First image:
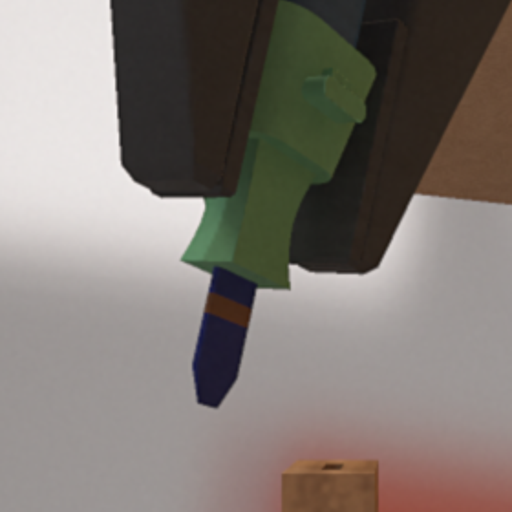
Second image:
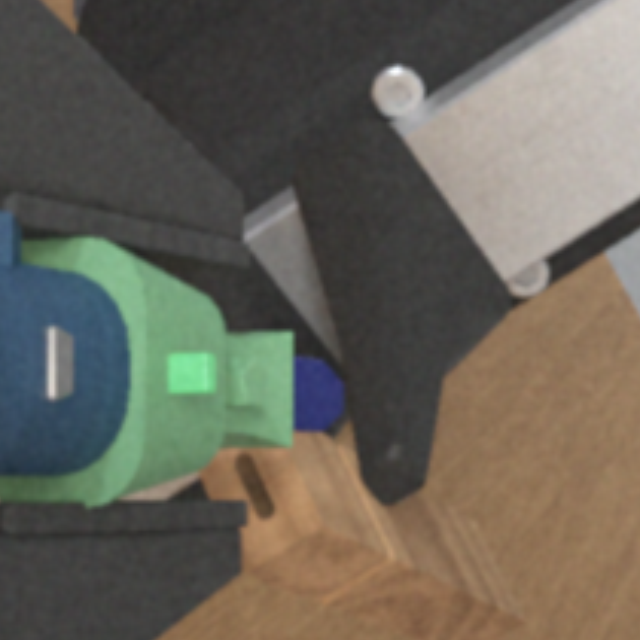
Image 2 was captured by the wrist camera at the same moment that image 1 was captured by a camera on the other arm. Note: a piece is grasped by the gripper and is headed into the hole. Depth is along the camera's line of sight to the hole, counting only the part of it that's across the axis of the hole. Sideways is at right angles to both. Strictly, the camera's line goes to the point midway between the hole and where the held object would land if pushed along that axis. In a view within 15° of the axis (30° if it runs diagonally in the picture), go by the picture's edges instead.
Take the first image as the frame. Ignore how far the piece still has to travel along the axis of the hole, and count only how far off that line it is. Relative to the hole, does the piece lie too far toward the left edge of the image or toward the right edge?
It lies too far toward the left edge.

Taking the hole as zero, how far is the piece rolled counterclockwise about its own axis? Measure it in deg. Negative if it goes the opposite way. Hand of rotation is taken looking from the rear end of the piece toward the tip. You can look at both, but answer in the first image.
-33

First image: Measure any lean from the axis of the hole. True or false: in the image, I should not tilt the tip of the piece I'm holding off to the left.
True

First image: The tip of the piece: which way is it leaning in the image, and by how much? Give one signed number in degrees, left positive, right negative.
12°

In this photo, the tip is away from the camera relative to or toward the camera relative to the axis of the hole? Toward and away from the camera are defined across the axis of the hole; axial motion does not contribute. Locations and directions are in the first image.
Away

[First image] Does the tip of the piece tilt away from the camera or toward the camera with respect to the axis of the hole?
Toward
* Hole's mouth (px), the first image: [333, 466]
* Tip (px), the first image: [207, 406]
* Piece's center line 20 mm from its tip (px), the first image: [260, 164]
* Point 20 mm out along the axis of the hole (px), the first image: [332, 209]
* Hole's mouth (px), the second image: [254, 486]
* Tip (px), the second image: [340, 398]
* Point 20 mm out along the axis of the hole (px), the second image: [103, 413]
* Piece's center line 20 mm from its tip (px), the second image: [165, 382]
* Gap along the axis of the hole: 5 mm
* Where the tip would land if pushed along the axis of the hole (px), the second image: [368, 415]
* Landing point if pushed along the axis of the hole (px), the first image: [207, 466]

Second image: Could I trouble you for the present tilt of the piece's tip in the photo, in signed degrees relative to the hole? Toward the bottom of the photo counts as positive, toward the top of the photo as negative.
-14°

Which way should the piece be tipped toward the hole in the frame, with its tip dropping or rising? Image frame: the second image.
dropping
